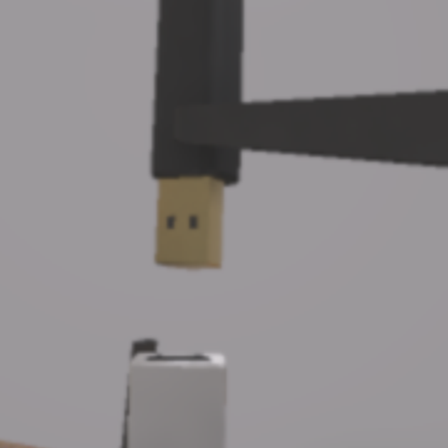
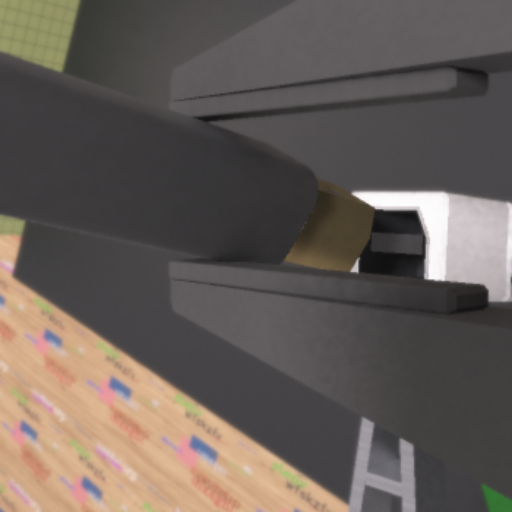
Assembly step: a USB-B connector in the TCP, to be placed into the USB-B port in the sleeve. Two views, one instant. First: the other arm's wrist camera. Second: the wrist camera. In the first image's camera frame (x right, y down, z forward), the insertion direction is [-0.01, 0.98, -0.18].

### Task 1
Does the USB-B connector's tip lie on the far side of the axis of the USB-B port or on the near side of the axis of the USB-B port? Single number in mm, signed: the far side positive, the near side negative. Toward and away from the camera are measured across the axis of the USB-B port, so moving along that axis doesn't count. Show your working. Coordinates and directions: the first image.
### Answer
The first image: tip at (192, 267), USB-B port at (178, 358)
The second image: tip at (338, 226), USB-B port at (391, 242)
Let g be the gap along the axis, d the offset away from the first image's camera, and s the offset to the right in the first image
s ≈ 1.7 mm
In the first image it looks 12.1 mm out along the axis: 0.99 g + 0.11 d = 12.1
In the second image it looks -1.2 mm across the axis (down is positive): -1.0 d - 0.05 s = -1.2
Solving: g = 12.1 mm, d = 1.1 mm
=> 1.1
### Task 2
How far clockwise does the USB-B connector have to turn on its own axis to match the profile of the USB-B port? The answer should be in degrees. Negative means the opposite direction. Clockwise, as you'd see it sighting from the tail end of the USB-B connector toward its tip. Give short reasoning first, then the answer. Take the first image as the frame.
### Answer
Across its tip, its midline runs from (166, 267) to (218, 266)
Matched to the USB-B port, that would run from (163, 265) to (221, 268)
So it's rolled about 26° clockwise
=> -26
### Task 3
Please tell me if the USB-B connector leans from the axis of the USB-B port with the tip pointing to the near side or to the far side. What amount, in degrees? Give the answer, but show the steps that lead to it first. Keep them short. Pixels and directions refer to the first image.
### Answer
If it were straight, the USB-B connector would be seen about 89° from end-on
It's seen about 95° from end-on
Its tail end leans 95 - 89 = 6° to the far side, so its tip points to the near side
=> 6 degrees to the near side
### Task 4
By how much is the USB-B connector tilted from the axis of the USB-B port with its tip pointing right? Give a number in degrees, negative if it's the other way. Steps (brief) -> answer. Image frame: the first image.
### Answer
Tip at (192, 267)
30 mm back along its center line: (199, 59)
If it were straight, that would be at (194, 54)
The difference has a component of 5.1 px right
At about 6.88 px/mm, that's 5.1 / 6.88 = 0.7 mm
Its tail end leans asin(0.7 / 30) = 1° that way, so its tip points left
=> -1
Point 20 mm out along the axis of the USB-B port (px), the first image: (180, 208)
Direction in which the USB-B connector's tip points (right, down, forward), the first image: [-0.04, 0.96, -0.28]
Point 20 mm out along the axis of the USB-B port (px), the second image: (274, 232)
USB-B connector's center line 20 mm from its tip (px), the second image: (207, 189)
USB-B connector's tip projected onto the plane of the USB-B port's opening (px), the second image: (406, 233)
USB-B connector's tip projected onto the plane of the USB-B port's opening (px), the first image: (191, 357)
